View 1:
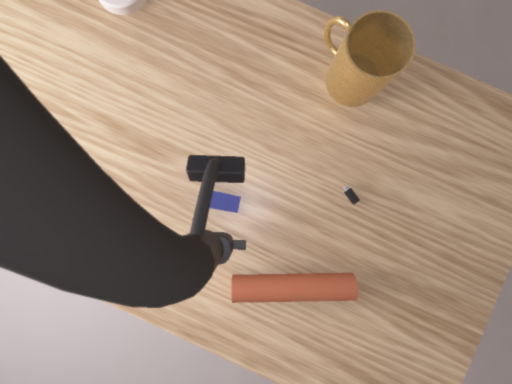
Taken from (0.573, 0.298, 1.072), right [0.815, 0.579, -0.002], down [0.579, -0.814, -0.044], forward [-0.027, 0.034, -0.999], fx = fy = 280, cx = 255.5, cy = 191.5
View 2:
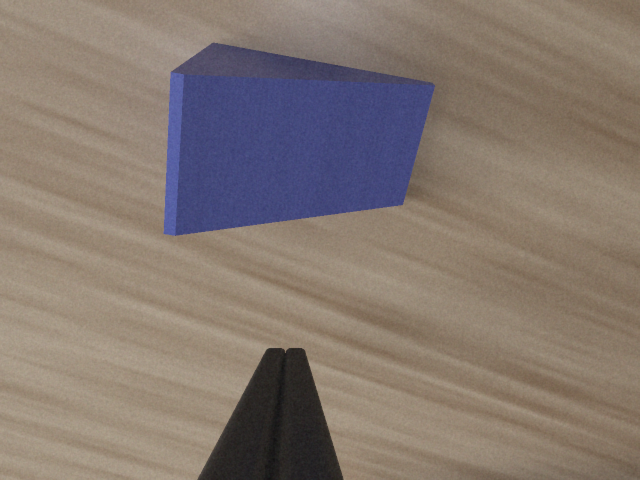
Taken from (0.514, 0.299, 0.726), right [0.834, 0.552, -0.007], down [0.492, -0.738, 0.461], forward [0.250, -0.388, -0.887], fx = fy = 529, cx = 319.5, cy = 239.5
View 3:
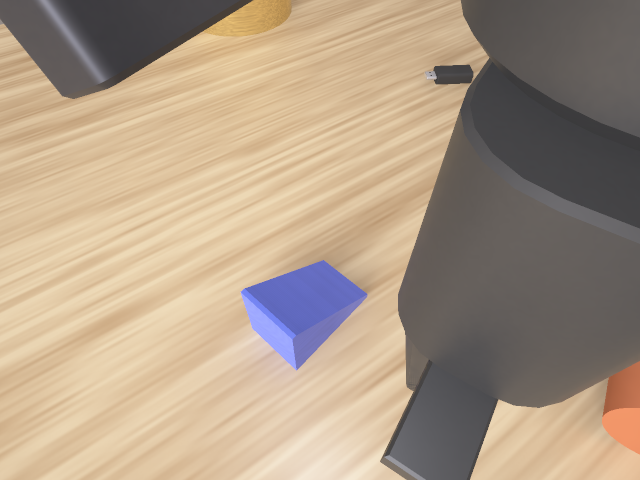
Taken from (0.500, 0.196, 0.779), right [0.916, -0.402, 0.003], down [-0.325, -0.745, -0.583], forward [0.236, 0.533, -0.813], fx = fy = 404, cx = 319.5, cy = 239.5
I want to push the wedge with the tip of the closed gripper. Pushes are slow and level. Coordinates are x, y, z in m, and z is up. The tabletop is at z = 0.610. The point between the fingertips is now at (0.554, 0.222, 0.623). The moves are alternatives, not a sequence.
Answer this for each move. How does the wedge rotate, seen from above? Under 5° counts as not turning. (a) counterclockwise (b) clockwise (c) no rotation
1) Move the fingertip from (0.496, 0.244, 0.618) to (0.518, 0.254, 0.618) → a
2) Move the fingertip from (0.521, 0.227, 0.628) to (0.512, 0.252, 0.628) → b
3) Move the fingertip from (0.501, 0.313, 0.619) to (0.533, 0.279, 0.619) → b
